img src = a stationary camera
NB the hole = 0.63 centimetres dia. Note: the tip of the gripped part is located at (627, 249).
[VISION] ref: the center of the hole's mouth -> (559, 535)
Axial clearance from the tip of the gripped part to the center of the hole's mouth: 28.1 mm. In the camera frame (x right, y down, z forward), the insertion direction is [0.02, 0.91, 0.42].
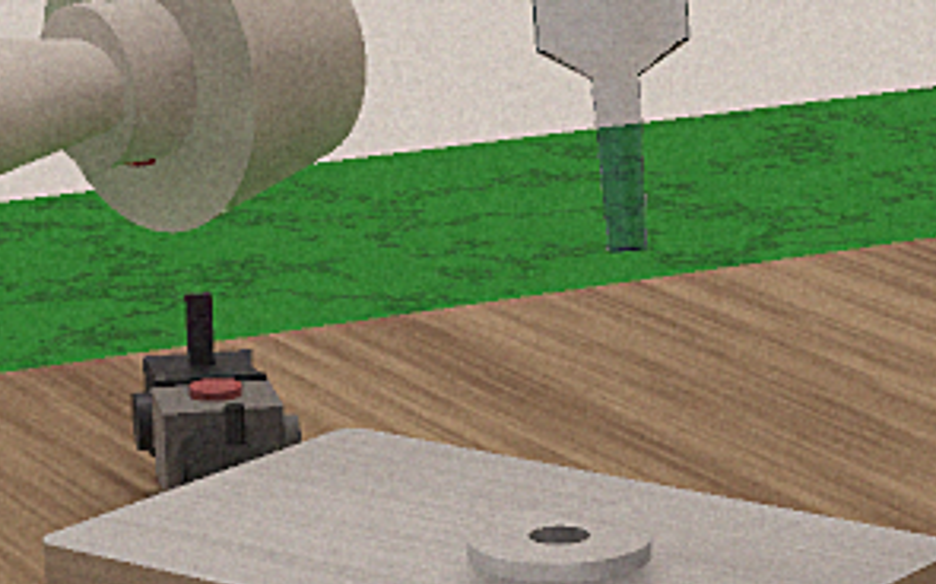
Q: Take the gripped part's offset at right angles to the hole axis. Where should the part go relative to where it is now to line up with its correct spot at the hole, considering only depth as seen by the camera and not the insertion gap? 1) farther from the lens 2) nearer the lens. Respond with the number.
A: 2
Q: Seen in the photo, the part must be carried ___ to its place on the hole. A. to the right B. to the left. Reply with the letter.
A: B
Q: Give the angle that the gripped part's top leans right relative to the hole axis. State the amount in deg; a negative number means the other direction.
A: -4
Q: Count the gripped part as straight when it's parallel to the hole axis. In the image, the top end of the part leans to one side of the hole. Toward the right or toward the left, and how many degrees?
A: Toward the left, 4°
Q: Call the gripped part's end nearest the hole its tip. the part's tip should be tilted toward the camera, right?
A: no
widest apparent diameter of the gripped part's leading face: 39 px
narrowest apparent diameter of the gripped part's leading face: 4 px
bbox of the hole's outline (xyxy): [528, 525, 590, 544]
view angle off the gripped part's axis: 85°
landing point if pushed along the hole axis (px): (628, 526)
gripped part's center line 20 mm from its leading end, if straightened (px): (627, 40)
